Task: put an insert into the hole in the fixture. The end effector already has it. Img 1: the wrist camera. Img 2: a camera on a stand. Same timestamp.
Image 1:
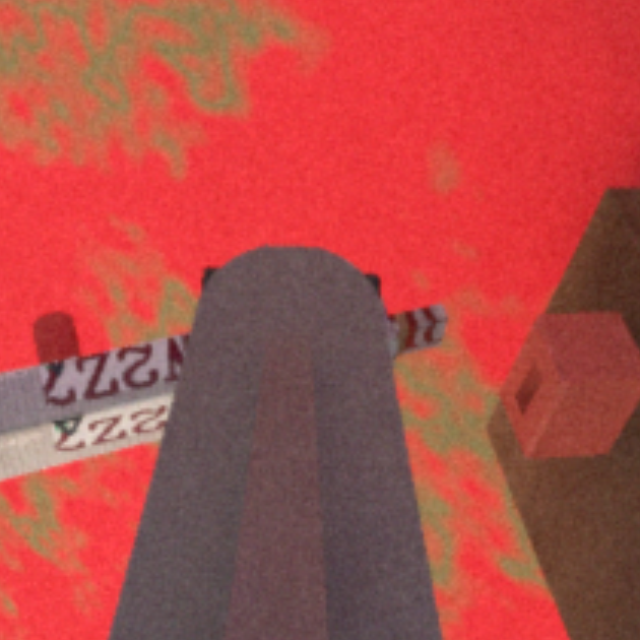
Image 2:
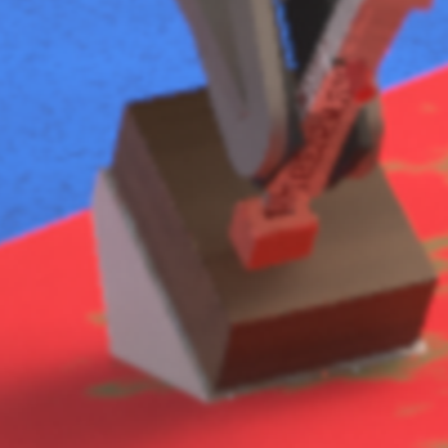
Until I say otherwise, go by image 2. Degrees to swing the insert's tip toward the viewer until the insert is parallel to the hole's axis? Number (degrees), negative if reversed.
-10
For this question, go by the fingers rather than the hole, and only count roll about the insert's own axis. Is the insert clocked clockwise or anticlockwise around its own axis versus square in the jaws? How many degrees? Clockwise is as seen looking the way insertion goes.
Unclear from this view: somewhere between 8° clockwise and 21° anticlockwise. I'd look again from closer, or from another side.
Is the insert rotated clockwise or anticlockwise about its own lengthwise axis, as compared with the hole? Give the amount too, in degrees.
Hard to tell from this view: somewhere between 17° clockwise and 11° anticlockwise. A closer look or another angle would help.
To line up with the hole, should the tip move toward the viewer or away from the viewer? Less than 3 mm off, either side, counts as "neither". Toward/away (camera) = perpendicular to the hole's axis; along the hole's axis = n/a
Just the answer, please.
Away
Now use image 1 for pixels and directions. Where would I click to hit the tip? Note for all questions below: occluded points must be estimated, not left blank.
(441, 324)
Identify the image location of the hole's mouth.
(528, 387)
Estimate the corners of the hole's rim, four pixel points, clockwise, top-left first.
(534, 358), (543, 377), (522, 416), (514, 397)
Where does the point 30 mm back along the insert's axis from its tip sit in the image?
(59, 413)
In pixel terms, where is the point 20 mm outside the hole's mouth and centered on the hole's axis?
(288, 399)
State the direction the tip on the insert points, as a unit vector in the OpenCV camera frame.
[0.96, -0.20, 0.19]
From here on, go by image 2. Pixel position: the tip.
(276, 205)
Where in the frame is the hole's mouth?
(278, 211)
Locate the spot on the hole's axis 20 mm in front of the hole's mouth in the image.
(302, 120)
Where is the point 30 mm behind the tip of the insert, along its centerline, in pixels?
(352, 50)
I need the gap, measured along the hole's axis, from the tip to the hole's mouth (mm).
7 mm
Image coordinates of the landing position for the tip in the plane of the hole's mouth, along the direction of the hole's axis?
(268, 238)
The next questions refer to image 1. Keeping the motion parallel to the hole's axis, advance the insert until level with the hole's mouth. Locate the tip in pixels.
(524, 321)
